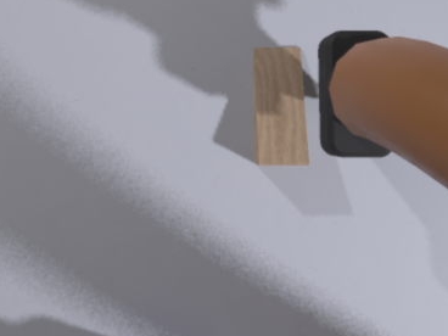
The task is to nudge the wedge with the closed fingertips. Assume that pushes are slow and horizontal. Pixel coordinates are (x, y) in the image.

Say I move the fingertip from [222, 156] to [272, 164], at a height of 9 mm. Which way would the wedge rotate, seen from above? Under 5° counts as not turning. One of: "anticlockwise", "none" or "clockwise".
anticlockwise
